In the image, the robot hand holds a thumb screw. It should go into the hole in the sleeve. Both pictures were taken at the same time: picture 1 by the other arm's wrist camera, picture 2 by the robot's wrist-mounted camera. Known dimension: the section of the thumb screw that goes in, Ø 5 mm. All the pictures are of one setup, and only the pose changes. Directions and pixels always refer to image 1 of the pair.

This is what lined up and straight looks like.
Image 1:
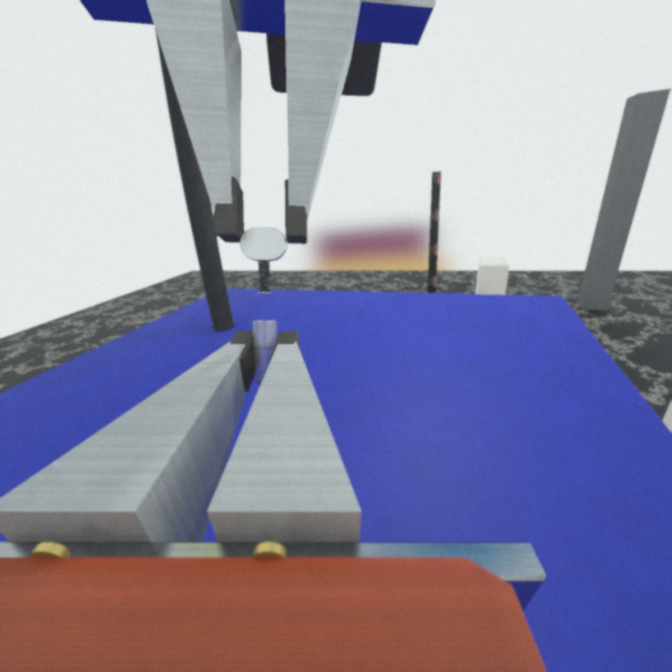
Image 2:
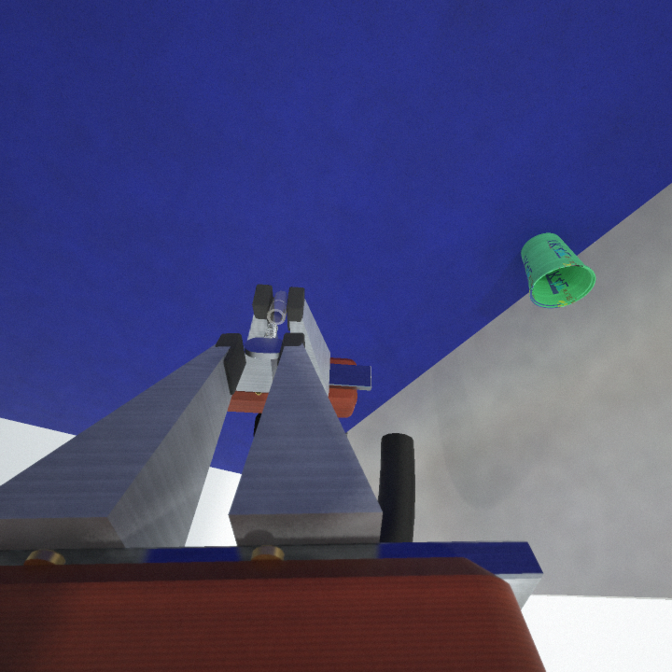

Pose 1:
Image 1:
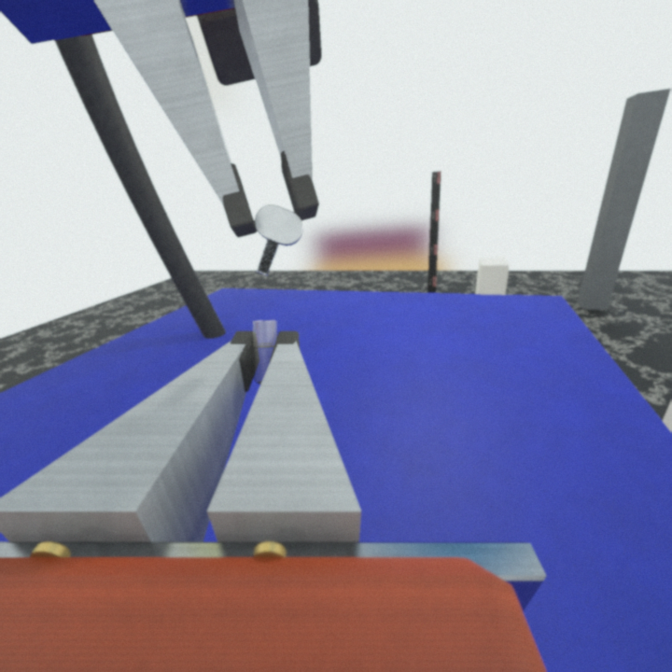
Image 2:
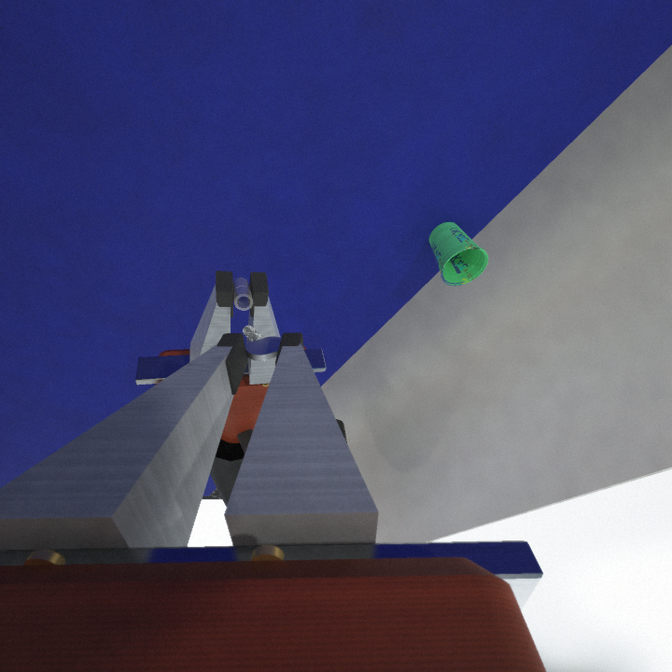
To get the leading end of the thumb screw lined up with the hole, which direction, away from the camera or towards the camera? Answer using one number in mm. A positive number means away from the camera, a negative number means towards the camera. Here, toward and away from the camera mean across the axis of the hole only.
+5.9
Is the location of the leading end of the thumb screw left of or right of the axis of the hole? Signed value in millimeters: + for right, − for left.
-0.8
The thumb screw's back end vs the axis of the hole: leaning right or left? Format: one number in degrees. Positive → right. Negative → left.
+20
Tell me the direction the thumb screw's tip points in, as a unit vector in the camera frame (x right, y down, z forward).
[-0.35, 0.94, 0.05]

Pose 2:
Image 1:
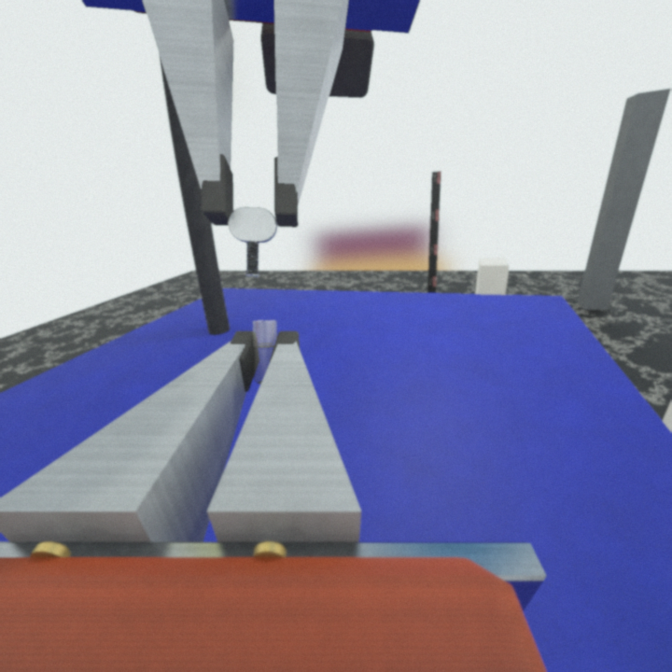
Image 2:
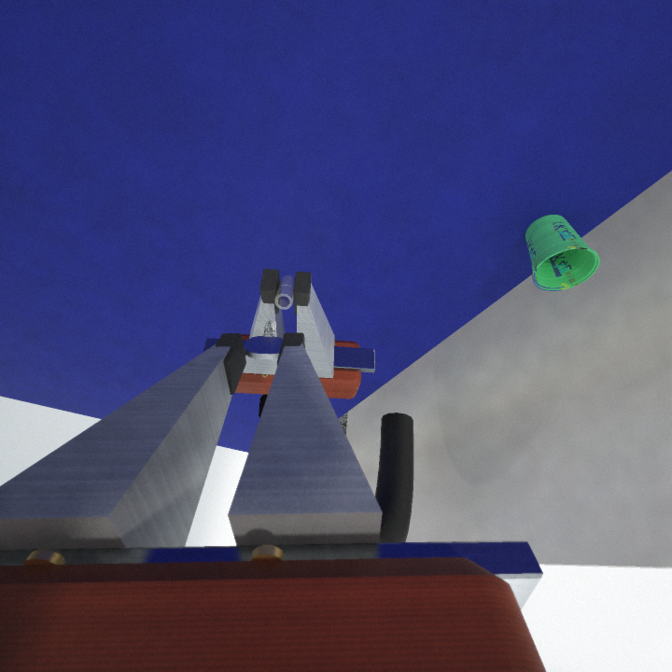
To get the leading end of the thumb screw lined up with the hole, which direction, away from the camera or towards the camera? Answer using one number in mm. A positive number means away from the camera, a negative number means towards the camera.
+2.2
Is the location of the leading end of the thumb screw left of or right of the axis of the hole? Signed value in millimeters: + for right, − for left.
-4.3
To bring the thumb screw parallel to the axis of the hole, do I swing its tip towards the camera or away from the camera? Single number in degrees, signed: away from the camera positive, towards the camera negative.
-2
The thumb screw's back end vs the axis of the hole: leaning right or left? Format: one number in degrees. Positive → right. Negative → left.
+2
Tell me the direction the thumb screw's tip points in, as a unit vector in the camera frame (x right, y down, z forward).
[-0.04, 0.99, 0.10]

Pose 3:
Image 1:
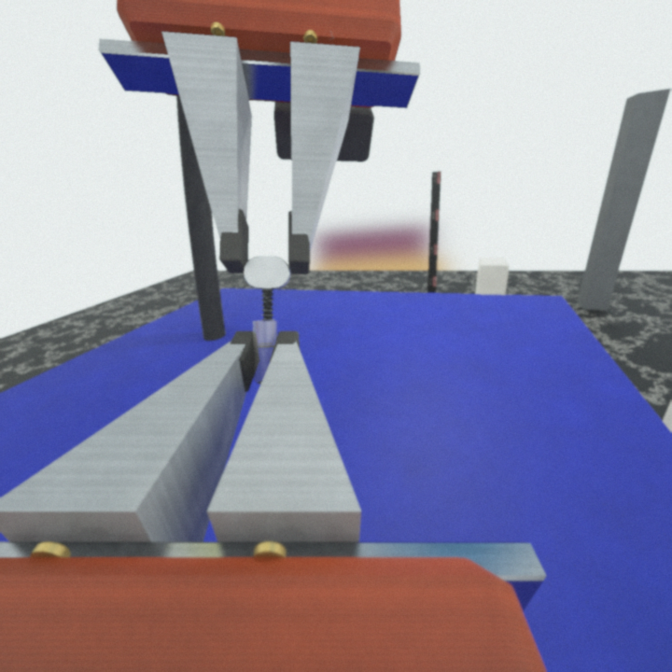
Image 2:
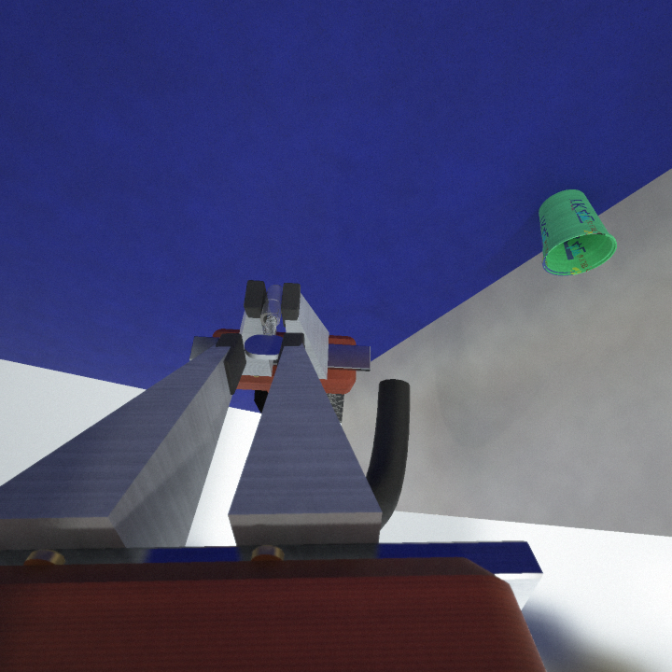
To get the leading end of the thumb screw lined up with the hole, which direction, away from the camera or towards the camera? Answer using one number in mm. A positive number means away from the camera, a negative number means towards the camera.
-0.3
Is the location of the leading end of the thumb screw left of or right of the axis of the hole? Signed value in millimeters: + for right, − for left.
+1.1
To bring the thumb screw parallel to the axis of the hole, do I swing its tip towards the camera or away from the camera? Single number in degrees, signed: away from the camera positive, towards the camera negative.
+1
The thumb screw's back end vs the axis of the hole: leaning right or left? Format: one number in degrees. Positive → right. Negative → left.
0
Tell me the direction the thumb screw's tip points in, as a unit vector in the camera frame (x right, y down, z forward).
[0.00, 1.00, 0.06]
